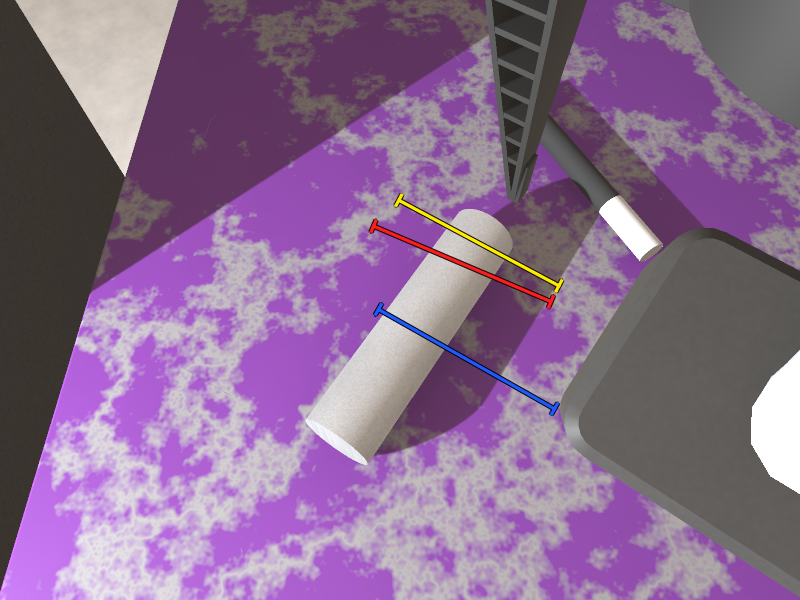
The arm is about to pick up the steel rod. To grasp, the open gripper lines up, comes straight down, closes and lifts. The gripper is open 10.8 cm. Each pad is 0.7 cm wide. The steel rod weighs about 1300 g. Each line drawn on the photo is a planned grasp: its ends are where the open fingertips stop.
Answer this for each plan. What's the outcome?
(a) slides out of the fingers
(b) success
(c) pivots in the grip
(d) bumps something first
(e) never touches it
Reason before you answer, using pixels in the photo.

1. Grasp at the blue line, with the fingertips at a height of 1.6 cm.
Open fingertips: (378, 309) and (554, 408)
Way in: clear.
The fingers overlap it by 2.2 cm from their tips.
Width at the pads: 3.7 cm
Once gripped, the pads press on it head-on.
Weight: about 1300 g
Center of mass: (416, 328), 0.0 cm horizontally from the middle of where it's gripped
The pads can hold that.
Answer: b
